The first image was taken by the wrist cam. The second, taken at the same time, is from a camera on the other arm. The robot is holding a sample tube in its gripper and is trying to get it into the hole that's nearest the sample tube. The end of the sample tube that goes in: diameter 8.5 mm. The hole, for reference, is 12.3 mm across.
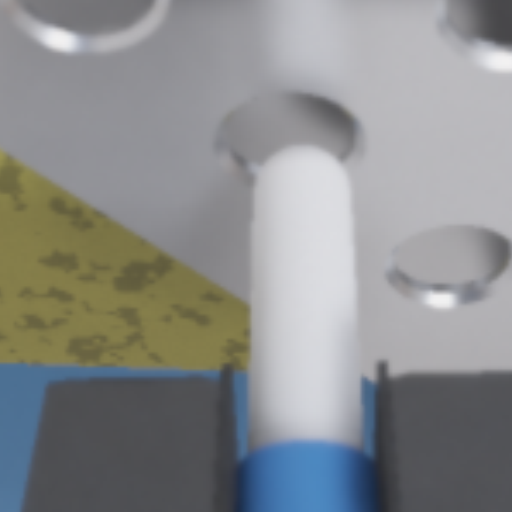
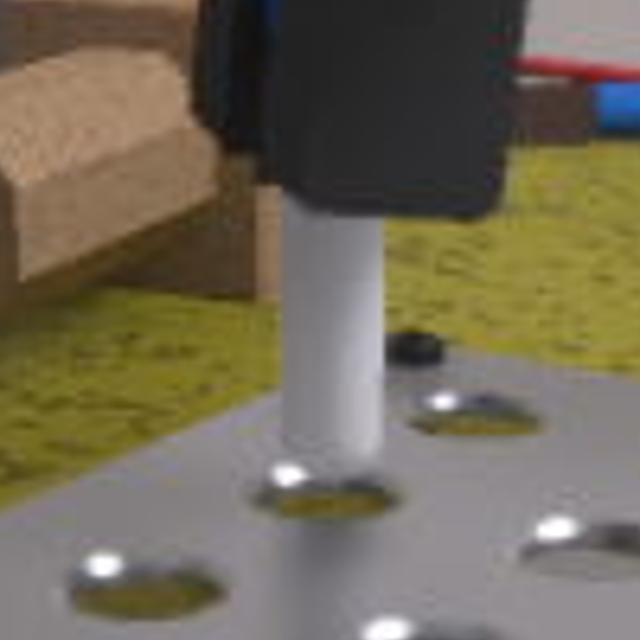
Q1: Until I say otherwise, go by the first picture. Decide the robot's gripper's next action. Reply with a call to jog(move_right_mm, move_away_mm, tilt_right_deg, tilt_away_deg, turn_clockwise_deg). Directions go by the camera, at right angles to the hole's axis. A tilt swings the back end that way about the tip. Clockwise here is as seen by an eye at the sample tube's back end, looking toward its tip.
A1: jog(-1.0, 0.1, 0, 0, 0)
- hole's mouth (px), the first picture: [290, 145]
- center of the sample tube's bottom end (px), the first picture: [301, 157]
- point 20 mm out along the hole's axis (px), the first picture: [290, 339]
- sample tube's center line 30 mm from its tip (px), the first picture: [306, 483]
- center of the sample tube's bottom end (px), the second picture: [330, 479]
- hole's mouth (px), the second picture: [326, 492]
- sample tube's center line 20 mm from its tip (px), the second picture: [331, 245]
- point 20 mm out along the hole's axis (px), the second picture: [327, 260]
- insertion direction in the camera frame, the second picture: [-0.03, 0.96, 0.28]
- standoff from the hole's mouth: 2 mm
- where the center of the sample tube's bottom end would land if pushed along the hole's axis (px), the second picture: [330, 496]
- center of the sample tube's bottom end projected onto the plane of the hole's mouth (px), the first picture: [301, 144]
